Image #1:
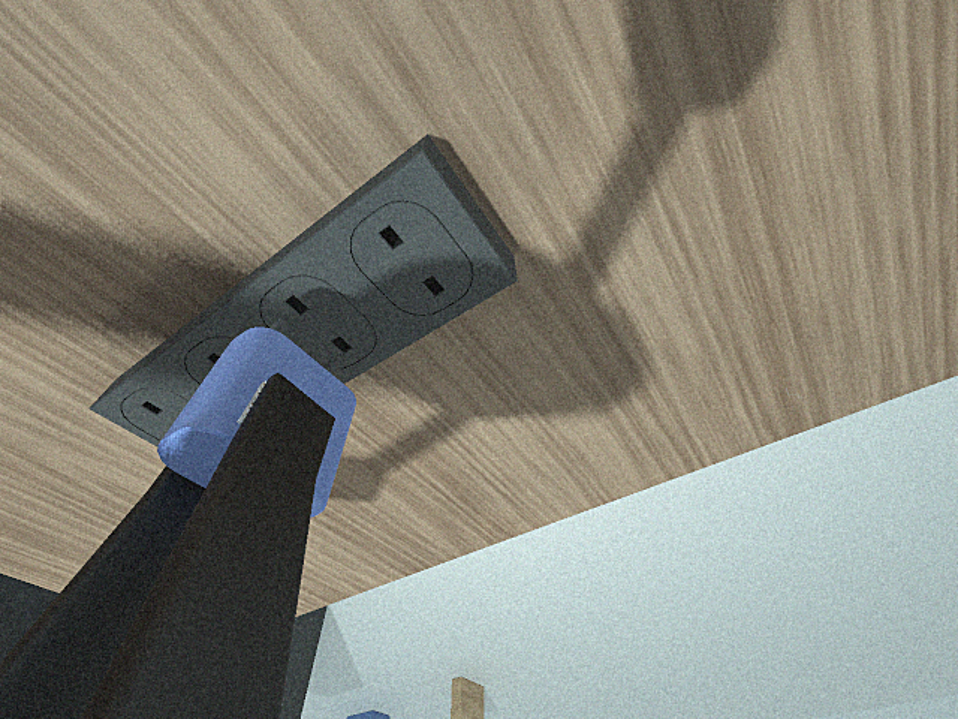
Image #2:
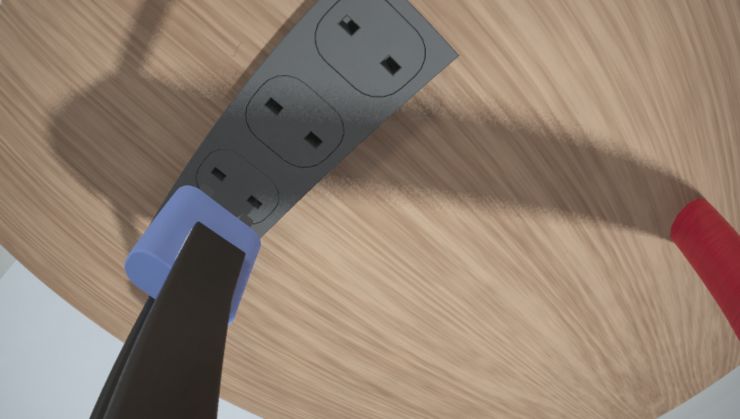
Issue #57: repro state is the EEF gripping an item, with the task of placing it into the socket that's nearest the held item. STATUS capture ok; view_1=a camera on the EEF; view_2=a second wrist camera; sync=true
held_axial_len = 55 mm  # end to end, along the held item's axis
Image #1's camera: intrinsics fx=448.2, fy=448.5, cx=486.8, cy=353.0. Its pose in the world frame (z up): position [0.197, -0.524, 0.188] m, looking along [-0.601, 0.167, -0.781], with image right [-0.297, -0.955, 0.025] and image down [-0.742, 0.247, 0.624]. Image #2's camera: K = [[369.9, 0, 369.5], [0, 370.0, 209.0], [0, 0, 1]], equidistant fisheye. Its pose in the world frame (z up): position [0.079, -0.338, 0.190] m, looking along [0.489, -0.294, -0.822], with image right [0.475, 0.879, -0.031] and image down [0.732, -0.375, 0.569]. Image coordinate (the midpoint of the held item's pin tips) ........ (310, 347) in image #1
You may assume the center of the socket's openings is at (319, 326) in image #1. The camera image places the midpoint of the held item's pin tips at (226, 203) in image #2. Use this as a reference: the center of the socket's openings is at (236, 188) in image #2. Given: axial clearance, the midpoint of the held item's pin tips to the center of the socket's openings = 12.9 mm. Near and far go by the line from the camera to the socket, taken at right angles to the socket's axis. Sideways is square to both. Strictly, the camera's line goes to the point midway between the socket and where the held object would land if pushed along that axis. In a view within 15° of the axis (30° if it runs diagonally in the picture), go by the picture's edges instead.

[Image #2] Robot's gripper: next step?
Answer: It's lined up and straight, so push it straight in.
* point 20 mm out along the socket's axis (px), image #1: (303, 360)
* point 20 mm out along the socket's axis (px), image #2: (221, 213)
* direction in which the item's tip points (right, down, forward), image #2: [0.02, -0.56, 0.83]
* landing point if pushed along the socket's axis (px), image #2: (236, 188)
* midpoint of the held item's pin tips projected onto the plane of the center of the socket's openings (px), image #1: (320, 326)
